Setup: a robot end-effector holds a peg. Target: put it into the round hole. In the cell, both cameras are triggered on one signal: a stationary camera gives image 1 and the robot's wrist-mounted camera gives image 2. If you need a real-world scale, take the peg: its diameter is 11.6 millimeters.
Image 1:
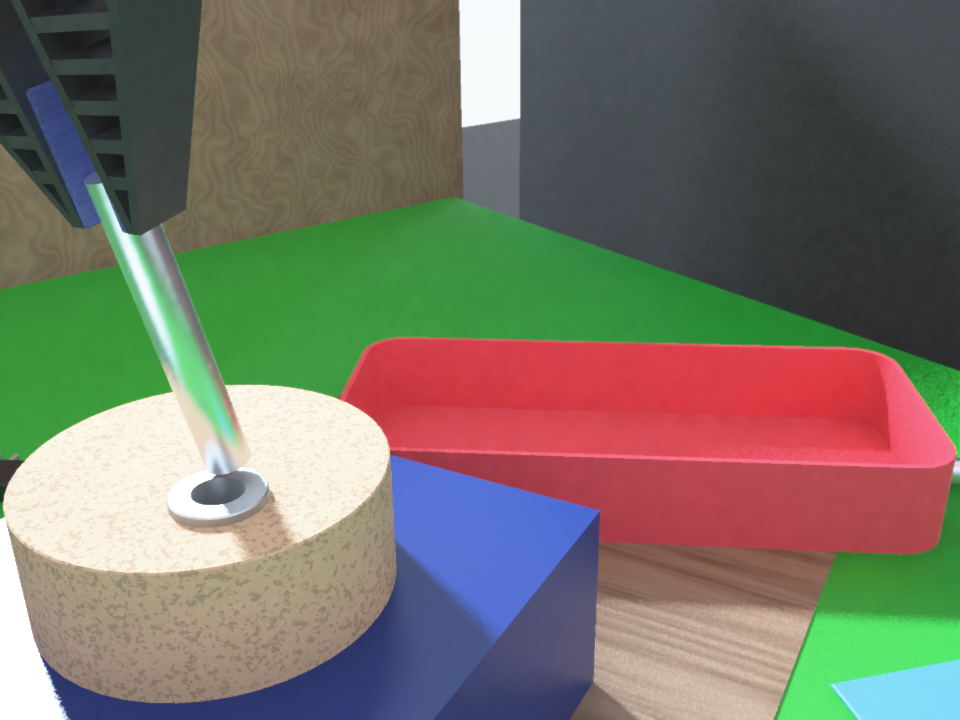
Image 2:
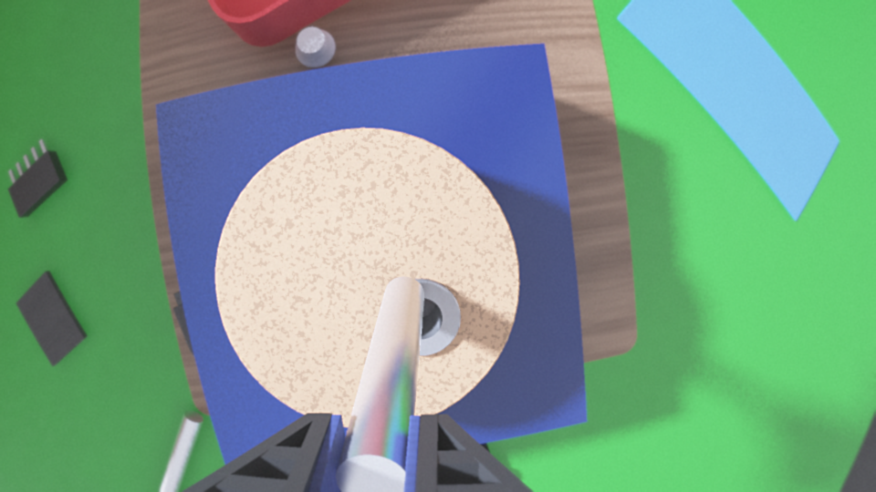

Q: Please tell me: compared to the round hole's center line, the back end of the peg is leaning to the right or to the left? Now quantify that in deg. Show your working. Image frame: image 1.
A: Tip at x=228, y=460
50 mm back along its center line: x=155, y=282
If it were straight, that would be at x=203, y=267
The difference has a component of 49.3 px to the left
At about 4.63 px/mm, that's 49.3 / 4.63 = 10.6 mm
Its back end leans asin(10.6 / 50) = 12° that way, so its tip points to the right
Final answer: 12° left
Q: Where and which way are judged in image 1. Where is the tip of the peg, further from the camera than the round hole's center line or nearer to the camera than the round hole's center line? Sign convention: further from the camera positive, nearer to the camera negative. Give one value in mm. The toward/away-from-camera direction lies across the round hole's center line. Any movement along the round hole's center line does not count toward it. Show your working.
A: Image 1: tip at x=228, y=460, round hole at x=218, y=491
Image 2: tip at x=404, y=295, round hole at x=421, y=318
Let g be the gap along the axis, d the offset away from image 1's camera, and s the offset to the right in image 1
s ≈ 3.4 mm
In image 1 it looks 7.1 mm out along the axis: 0.87 g + 0.5 d = 7.1
In image 2 it looks -7.6 mm out along the axis: 0.24 g - 0.7 d - 0.68 s = -7.6
Solving: g = 3.2 mm, d = 8.6 mm
Final answer: 8.6
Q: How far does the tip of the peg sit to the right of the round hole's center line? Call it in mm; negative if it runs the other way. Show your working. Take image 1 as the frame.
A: Tip at x=228, y=460, round hole at x=218, y=491
Gap along the axis ≈ 3.3 mm
Pushed straight in, it lands at x=230, y=471
Its miss has a component of 14.5 px to the right
Scale that way ≈ 4.25 px/mm
Offset = 14.5 / 4.25 = 3.4 mm
Final answer: 3.4
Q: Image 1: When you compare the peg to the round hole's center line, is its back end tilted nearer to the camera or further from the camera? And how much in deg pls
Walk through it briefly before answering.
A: If it were straight, the peg would be seen about 62° from end-on
It's seen about 59° from end-on
Its back end leans 62 - 59 = 3° nearer to the camera, so its tip points further from the camera
Final answer: 3° nearer
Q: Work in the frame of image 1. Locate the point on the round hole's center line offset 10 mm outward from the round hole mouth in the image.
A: x=213, y=454
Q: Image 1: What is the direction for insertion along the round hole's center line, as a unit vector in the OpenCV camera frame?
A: [0.01, 0.92, 0.40]
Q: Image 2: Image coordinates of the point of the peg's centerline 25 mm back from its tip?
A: x=397, y=334
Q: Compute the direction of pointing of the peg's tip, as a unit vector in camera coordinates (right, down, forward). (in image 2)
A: [0.01, -0.30, 0.96]
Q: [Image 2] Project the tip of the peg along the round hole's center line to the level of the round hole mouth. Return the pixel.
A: x=404, y=293
